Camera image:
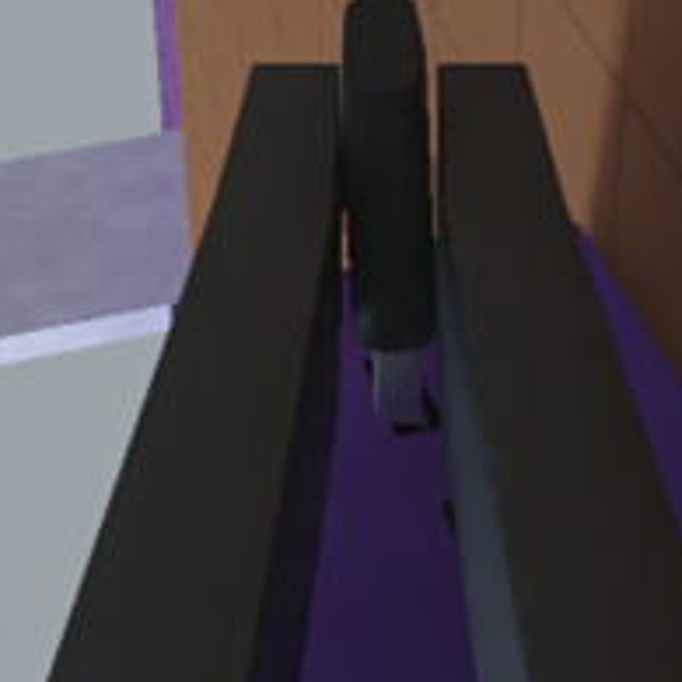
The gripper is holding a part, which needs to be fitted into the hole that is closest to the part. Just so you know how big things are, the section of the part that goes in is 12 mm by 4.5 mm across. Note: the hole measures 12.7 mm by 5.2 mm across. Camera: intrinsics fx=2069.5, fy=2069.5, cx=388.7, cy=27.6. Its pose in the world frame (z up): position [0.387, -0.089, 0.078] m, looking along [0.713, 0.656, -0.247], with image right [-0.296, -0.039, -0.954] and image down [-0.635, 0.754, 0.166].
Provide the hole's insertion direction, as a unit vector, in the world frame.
[-0.16, 0.99, 0.00]
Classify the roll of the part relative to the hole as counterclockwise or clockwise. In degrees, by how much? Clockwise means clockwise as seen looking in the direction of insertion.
Clockwise, 17.3°
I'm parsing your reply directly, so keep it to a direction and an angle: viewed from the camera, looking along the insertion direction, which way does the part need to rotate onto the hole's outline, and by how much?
counterclockwise 17.3°
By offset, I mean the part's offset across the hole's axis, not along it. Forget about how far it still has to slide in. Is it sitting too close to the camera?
Yes
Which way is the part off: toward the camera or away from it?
Toward the camera, 6.3 mm.
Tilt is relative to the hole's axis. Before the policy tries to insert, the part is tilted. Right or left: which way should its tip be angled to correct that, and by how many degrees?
Left, 2.0 degrees
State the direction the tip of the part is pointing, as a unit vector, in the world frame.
[-0.11, 0.99, -0.05]
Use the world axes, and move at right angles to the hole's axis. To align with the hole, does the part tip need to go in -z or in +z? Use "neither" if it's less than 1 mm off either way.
-z
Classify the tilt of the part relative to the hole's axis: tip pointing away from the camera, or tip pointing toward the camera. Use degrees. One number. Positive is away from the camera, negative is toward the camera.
3.8
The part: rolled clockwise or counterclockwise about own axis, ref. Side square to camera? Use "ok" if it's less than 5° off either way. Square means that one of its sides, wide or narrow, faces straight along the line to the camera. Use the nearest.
ok
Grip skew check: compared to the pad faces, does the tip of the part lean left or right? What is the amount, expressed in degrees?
Right, 2.5°
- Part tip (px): [400, 380]
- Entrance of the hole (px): [402, 392]
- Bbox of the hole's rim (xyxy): [361, 349, 445, 438]
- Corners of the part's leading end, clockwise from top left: [377, 338], [421, 337], [423, 424], [377, 425]
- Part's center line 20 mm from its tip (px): [391, 231]
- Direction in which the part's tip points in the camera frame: [0.04, 0.81, 0.59]
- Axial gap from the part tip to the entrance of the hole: 7.3 mm
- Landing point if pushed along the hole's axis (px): [400, 434]
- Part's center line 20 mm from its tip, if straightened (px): [398, 221]
